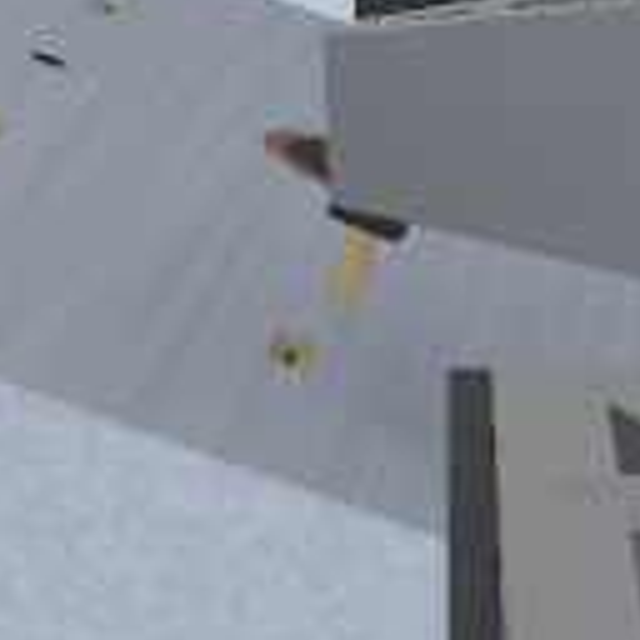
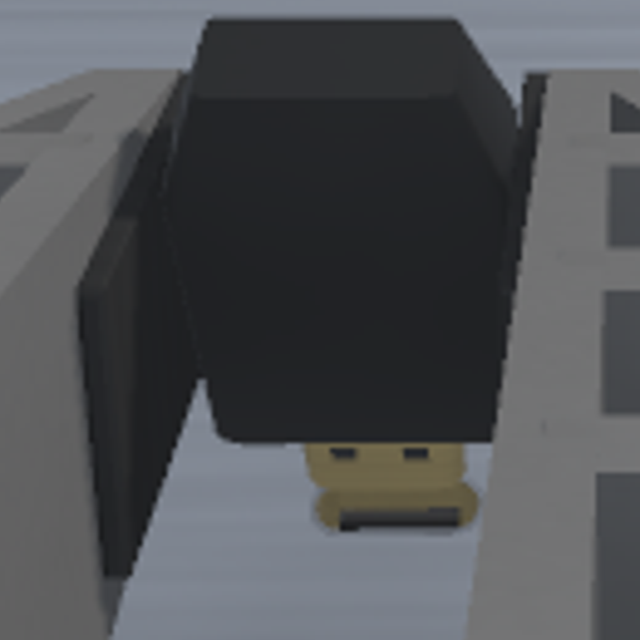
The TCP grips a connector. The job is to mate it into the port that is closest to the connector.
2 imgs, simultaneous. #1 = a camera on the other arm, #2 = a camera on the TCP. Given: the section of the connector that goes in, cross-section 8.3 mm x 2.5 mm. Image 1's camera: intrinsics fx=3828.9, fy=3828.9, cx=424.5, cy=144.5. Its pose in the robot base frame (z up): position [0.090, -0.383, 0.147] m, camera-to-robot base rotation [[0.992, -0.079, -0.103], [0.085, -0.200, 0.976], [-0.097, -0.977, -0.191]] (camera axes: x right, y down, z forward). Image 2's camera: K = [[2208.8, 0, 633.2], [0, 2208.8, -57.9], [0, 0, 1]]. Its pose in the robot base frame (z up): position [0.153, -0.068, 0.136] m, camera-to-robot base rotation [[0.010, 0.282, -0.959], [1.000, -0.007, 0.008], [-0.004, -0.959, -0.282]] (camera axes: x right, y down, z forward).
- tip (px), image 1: x=341, y=287
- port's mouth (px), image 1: x=291, y=349
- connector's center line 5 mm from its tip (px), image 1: x=363, y=233
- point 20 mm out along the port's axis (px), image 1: x=368, y=125
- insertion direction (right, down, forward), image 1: [-0.32, 0.92, 0.22]
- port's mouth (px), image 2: x=398, y=505
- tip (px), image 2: x=387, y=470
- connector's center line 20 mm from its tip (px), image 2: x=352, y=225
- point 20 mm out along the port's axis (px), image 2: x=369, y=265
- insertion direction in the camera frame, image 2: [0.00, 0.76, 0.66]
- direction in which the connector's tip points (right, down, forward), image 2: [0.00, 0.73, 0.68]
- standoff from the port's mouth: 6.4 mm
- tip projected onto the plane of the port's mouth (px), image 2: x=396, y=541
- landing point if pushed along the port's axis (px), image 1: x=317, y=358
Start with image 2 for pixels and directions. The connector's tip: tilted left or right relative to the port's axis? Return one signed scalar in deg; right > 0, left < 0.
1
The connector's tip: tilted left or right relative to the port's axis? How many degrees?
1° right
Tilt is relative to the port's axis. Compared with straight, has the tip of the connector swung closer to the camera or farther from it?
farther
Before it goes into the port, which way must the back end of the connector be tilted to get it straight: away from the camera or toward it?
The back end must be tilted 2° away from the camera.
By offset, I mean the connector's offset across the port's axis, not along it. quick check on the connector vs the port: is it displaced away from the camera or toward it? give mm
toward the camera, 2.2 mm
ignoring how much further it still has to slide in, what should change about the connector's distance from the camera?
make it farther
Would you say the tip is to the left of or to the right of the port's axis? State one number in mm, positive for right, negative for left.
-0.3
